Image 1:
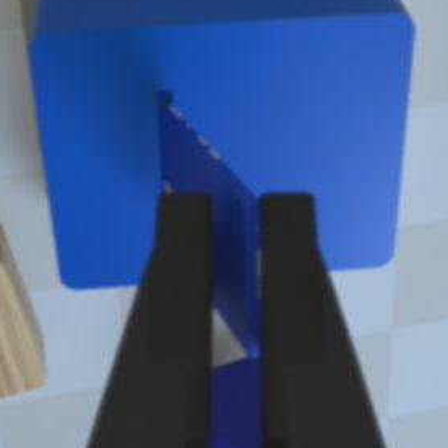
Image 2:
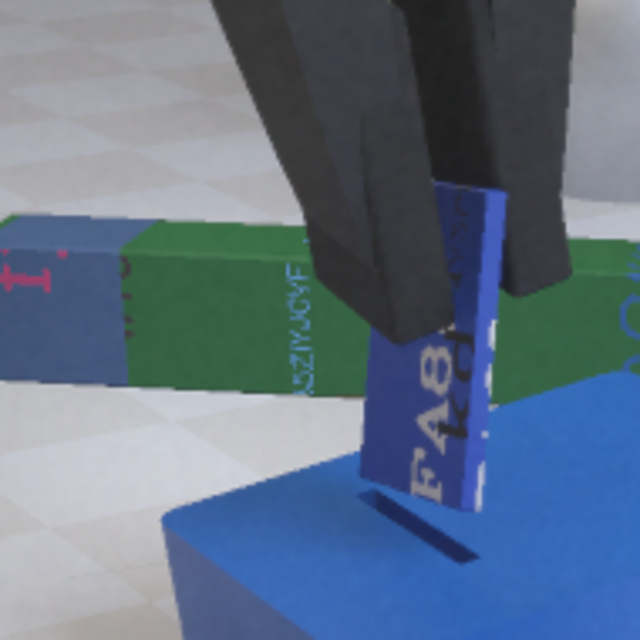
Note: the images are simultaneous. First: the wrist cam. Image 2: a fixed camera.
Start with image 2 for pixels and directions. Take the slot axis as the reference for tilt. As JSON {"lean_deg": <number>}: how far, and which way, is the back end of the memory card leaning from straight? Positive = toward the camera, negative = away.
{"lean_deg": -15}
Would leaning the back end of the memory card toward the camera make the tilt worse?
No
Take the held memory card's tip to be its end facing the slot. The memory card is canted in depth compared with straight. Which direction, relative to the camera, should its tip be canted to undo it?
Away from the camera
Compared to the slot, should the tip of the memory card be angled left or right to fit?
Right.
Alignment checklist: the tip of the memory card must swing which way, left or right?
right
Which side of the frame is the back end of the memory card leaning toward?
Right
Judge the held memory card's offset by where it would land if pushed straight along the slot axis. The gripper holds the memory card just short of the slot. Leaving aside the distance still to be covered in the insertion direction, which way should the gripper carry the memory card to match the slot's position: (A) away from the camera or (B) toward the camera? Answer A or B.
A
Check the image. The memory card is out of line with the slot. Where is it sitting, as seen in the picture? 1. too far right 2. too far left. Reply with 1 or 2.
1
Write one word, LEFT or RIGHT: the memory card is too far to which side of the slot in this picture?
RIGHT
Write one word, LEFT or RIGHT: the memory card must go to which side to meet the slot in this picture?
LEFT
